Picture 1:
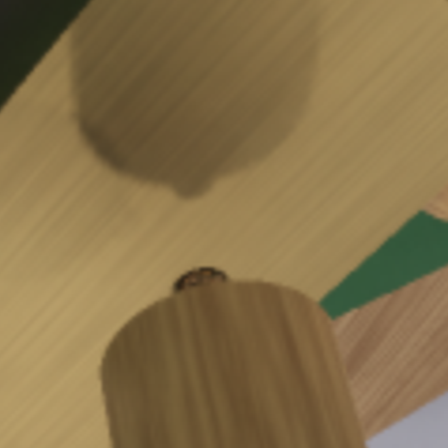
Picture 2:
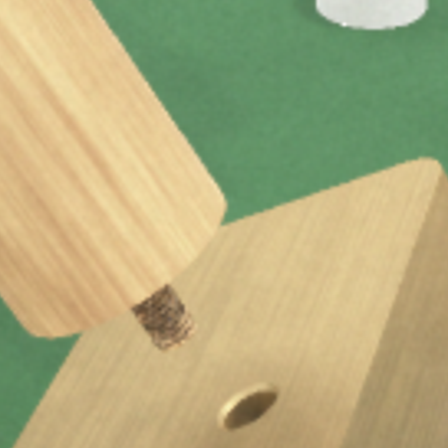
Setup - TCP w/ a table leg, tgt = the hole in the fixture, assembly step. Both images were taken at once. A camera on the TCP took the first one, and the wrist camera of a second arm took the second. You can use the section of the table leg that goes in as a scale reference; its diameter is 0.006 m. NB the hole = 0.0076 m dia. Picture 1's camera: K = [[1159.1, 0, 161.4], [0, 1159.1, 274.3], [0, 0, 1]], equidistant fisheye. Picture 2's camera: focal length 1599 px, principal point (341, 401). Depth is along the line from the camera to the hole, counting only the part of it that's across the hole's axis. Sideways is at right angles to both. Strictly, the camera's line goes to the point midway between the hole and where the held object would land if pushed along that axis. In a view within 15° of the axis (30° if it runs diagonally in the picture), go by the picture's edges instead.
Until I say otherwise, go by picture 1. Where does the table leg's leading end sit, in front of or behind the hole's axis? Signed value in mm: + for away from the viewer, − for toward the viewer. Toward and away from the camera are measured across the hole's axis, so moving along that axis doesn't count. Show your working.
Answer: Picture 1: tip at (202, 286), hole at (201, 289)
Picture 2: tip at (178, 336), hole at (247, 406)
Let g be the gap along the axis, d the offset away from picture 1's camera, and s the offset to the right in picture 1
s ≈ 0.2 mm
In picture 1 it looks -0.4 mm out along the axis: 0.74 g + 0.68 d = -0.4
In picture 2 it looks 12.3 mm out along the axis: 0.89 g - 0.44 d + 0.12 s = 12.3
Solving: g = 8.8 mm, d = -10.1 mm
Final answer: -10.1
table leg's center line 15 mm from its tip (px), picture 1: (222, 376)
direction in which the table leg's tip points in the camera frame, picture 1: [-0.14, -0.72, 0.68]
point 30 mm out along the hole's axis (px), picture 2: (120, 213)
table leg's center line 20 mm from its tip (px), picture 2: (90, 214)
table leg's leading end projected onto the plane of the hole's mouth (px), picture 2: (212, 388)
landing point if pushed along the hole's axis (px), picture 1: (189, 240)
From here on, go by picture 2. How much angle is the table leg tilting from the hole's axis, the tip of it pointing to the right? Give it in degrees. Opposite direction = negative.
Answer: 1
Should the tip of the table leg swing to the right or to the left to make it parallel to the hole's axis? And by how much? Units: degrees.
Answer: left, 1 degree
